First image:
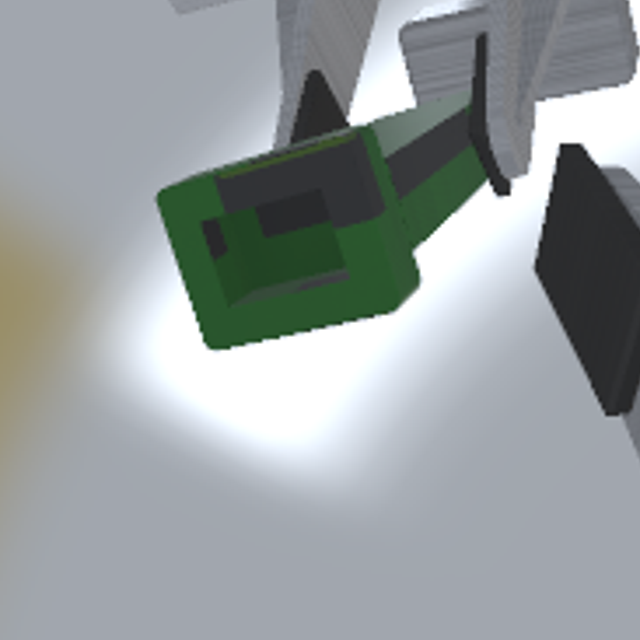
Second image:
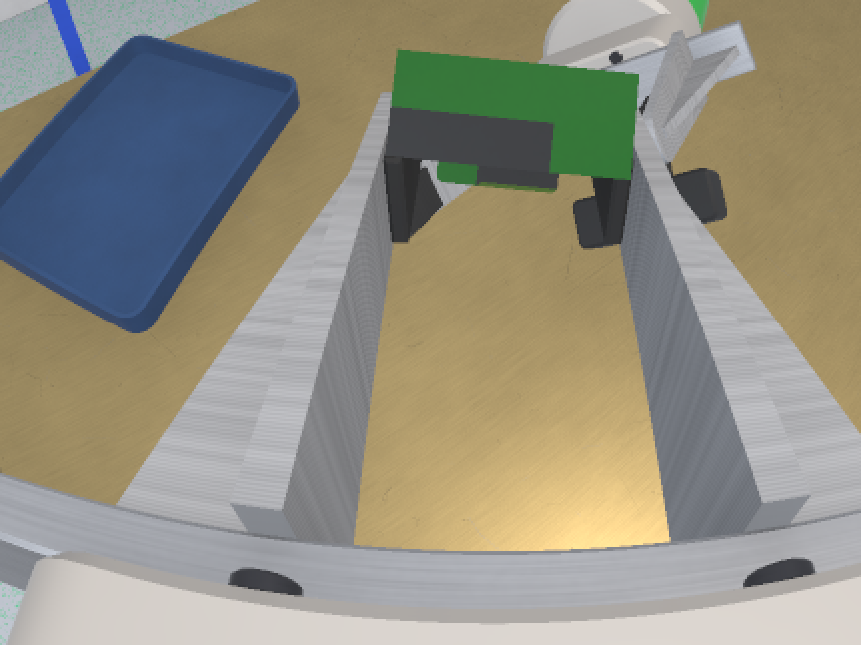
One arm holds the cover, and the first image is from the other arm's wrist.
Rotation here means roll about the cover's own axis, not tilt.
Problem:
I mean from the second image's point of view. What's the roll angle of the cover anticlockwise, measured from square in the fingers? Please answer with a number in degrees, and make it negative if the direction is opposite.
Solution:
-5
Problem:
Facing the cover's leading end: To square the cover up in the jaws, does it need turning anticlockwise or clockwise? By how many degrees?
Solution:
clockwise, 5 degrees
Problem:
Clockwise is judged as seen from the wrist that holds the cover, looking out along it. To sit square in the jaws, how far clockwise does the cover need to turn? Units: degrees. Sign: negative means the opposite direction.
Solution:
-5
